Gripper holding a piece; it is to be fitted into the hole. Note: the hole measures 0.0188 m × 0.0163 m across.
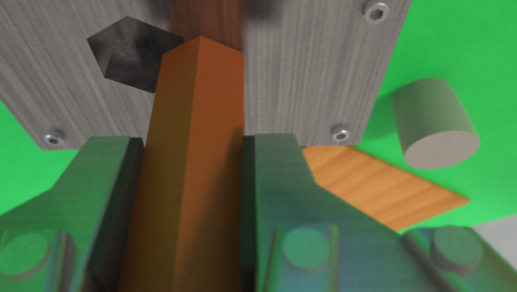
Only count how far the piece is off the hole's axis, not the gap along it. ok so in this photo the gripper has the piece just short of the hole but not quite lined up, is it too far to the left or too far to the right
too far to the right
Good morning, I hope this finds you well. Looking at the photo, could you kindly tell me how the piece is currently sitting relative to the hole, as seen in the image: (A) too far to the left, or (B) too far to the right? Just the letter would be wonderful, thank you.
B
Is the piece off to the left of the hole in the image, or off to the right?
It's off to the right.
